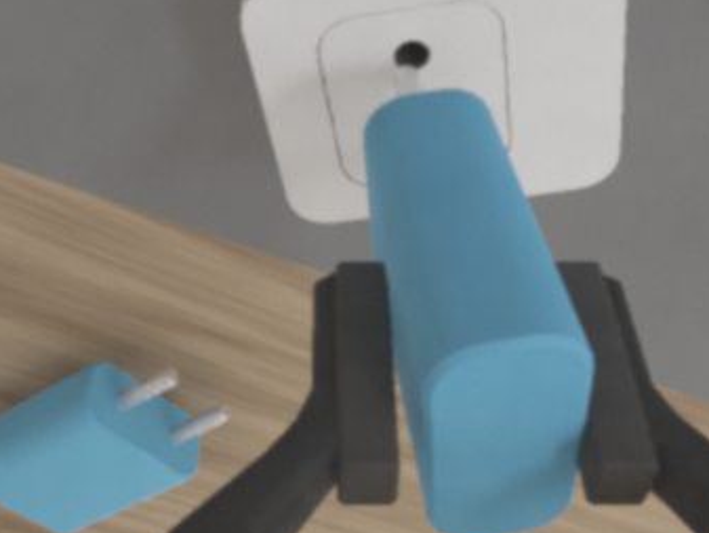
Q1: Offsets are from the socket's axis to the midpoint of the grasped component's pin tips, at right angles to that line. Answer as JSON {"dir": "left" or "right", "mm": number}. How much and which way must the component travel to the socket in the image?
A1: {"dir": "right", "mm": 2.4}
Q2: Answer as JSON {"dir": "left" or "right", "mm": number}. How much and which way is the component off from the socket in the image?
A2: {"dir": "left", "mm": 2.4}
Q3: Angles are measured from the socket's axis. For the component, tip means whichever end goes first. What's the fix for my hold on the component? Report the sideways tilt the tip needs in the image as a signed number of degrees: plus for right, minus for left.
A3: 5°
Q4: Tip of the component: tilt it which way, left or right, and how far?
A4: 5° to the right
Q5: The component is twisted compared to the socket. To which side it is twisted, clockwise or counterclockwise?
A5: Clockwise
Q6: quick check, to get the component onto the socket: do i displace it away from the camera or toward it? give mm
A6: toward the camera, 1.6 mm
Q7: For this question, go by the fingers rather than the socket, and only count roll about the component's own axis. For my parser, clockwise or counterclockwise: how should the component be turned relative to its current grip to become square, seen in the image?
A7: clockwise
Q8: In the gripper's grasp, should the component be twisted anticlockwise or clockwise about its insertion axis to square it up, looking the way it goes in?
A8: Clockwise
